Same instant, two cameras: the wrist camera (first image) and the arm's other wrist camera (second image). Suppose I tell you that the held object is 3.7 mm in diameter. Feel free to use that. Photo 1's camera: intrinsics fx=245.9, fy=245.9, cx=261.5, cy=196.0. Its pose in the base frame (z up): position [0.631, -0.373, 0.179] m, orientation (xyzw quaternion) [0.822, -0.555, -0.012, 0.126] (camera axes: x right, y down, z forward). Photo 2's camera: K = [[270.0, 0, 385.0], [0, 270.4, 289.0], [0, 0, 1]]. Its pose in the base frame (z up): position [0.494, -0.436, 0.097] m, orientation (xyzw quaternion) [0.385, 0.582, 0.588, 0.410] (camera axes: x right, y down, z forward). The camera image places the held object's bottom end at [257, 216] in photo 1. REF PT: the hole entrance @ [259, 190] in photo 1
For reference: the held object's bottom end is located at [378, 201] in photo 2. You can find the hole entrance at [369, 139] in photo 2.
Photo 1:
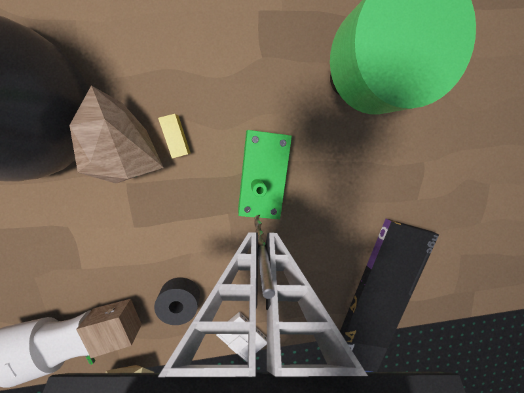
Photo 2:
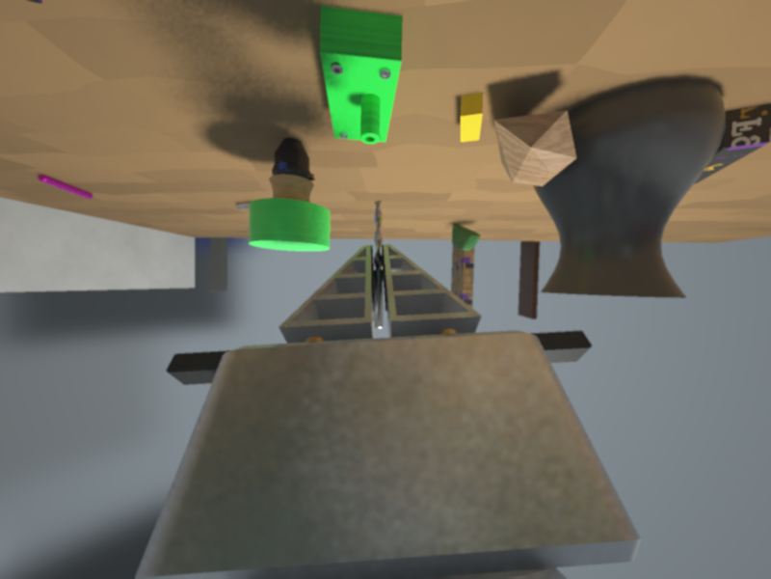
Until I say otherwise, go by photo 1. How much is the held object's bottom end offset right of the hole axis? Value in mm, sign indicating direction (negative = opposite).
-4.7
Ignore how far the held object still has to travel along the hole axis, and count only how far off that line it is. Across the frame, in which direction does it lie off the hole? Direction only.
left
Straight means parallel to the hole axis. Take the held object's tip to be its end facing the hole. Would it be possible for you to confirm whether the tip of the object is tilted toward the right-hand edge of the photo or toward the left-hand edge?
It is tilted toward the right-hand edge.
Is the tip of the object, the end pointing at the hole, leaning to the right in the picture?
Yes
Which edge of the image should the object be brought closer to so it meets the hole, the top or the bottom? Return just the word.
top
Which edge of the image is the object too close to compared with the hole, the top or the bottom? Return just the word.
bottom
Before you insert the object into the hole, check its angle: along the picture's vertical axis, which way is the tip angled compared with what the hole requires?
Up
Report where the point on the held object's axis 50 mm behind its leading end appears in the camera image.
[268, 287]
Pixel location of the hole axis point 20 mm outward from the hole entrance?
[264, 197]
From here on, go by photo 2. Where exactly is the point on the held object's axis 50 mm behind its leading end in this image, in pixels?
[378, 320]
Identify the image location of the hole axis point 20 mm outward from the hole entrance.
[368, 184]
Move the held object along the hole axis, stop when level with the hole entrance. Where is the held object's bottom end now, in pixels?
[379, 130]
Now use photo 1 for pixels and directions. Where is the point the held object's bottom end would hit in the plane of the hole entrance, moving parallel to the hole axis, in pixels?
[252, 202]
